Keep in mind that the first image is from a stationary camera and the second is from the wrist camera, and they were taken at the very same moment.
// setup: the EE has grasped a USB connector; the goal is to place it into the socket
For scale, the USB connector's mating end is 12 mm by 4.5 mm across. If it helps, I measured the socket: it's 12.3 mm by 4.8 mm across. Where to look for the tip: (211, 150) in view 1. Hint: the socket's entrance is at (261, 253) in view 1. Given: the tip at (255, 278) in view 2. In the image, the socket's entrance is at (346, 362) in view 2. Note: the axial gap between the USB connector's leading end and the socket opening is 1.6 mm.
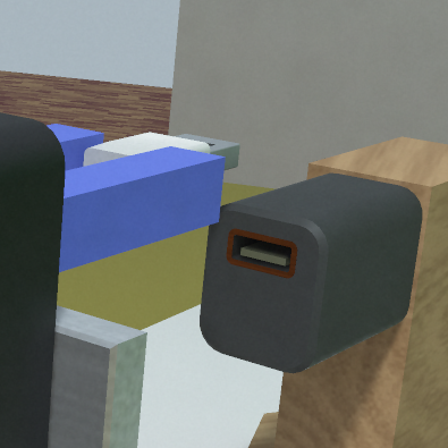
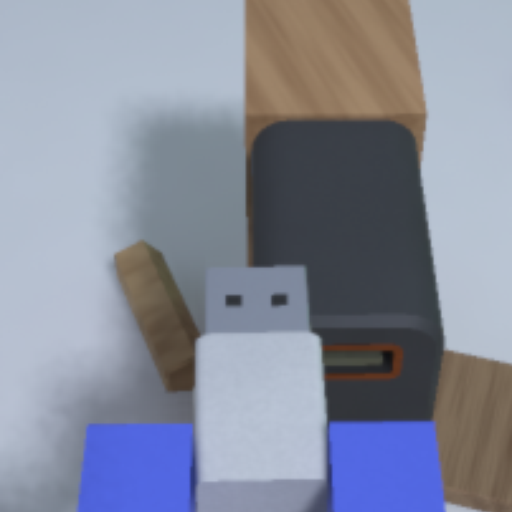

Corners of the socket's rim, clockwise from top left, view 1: (234, 234), (292, 247), (289, 272), (231, 258)
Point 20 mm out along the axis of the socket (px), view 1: (203, 273)
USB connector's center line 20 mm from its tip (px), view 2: (259, 410)
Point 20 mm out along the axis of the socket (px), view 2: (355, 488)
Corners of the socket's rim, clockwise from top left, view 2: (300, 350), (394, 350), (391, 373), (299, 374)
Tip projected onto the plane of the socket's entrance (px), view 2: (255, 268)
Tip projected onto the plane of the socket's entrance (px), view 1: (216, 148)
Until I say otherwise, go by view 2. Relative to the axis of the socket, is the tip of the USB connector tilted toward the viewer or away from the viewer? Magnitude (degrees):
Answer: 0°
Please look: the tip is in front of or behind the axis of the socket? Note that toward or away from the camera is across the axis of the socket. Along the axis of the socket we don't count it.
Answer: In front
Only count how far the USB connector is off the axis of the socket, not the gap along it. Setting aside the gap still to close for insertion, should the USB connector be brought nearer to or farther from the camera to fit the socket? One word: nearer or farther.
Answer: farther
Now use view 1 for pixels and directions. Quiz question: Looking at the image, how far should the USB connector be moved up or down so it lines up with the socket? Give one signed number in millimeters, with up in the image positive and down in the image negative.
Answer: -21.3 mm
